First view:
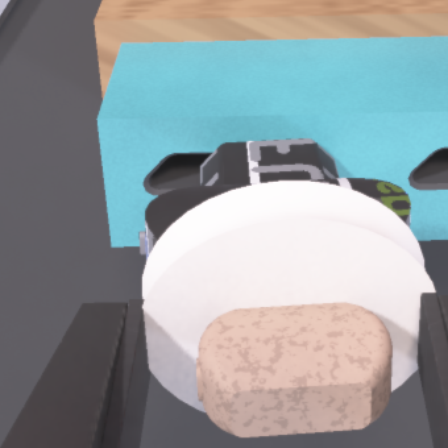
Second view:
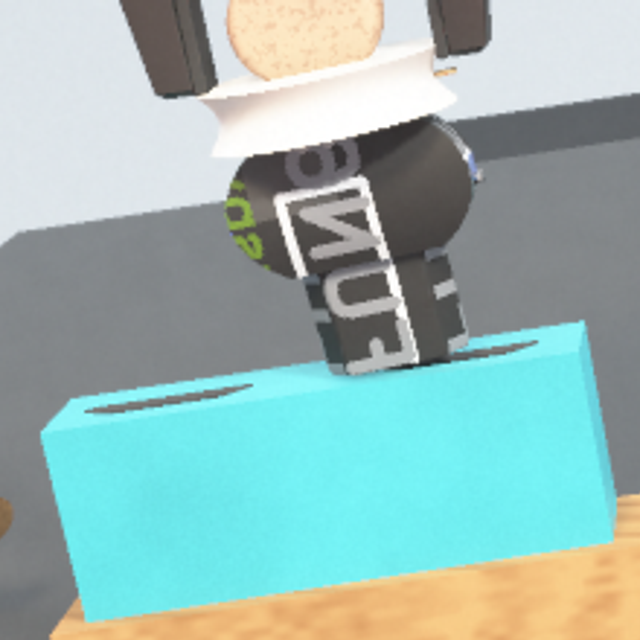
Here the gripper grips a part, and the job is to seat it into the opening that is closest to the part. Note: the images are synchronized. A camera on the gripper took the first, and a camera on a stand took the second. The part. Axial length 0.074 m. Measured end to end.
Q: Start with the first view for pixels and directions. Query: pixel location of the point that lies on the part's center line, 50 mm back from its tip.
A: (287, 302)
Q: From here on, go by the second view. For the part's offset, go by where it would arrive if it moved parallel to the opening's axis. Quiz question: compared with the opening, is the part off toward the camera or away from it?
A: Toward it
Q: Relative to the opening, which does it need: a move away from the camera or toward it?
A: away
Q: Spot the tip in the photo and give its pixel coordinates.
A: (399, 362)
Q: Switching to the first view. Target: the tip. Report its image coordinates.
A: (267, 150)
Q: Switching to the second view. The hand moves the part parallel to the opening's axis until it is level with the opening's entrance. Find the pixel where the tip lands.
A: (401, 371)
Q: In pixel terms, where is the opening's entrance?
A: (454, 357)
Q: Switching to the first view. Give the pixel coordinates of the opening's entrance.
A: (221, 173)
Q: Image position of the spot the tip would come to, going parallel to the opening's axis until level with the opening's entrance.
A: (267, 146)
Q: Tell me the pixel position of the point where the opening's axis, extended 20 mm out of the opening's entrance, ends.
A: (216, 228)
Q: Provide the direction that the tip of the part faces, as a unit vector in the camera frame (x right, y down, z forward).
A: [-0.07, -0.41, 0.91]
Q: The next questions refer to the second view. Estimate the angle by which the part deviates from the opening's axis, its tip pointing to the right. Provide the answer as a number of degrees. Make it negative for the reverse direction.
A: 4
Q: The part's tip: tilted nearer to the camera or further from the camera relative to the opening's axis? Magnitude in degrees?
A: Further, 1 degree
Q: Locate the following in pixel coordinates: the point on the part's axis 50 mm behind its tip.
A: (328, 101)
